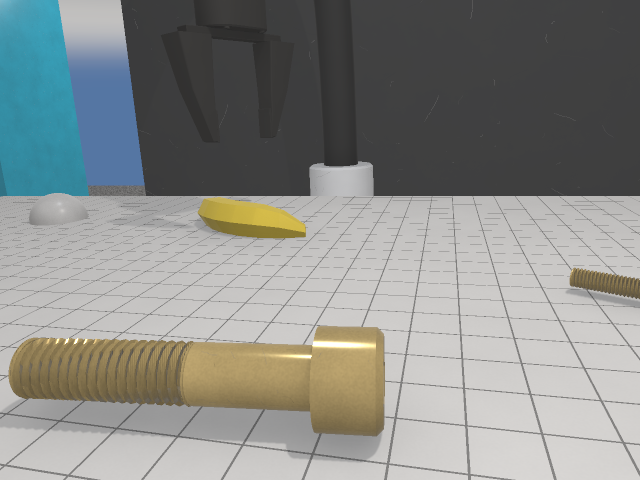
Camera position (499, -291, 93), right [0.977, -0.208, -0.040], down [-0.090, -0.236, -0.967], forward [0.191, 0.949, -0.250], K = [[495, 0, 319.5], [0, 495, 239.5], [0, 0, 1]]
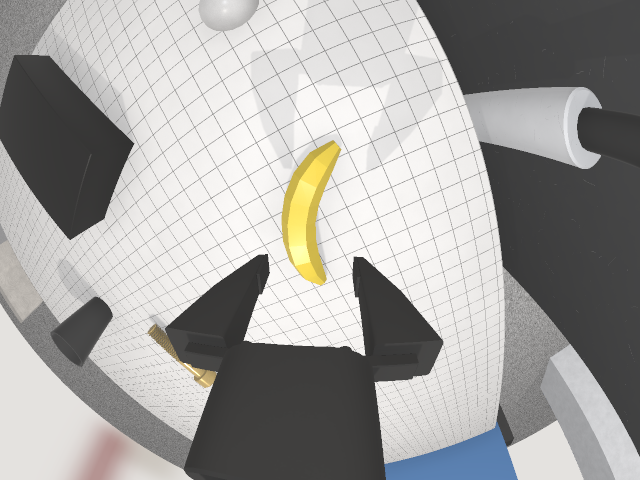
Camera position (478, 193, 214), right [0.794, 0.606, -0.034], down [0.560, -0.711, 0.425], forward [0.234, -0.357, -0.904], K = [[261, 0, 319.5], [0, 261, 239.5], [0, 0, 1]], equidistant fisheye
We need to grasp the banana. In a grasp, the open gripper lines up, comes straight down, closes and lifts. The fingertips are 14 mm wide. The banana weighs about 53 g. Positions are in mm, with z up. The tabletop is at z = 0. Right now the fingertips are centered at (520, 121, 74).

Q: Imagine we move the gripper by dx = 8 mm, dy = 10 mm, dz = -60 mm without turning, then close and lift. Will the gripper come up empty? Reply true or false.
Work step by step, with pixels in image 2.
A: Open fingertips: (298, 224) and (362, 225)
Their height above the table: 14 mm
Way in: a finger hits the banana at (294, 225).
Answer: true

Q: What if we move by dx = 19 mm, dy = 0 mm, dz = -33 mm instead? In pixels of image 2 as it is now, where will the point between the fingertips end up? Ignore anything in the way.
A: (333, 256)

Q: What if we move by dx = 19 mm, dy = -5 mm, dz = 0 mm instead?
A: (328, 285)

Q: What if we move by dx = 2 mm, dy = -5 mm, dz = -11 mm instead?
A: (309, 263)

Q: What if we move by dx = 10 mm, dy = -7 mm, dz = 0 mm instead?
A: (316, 281)
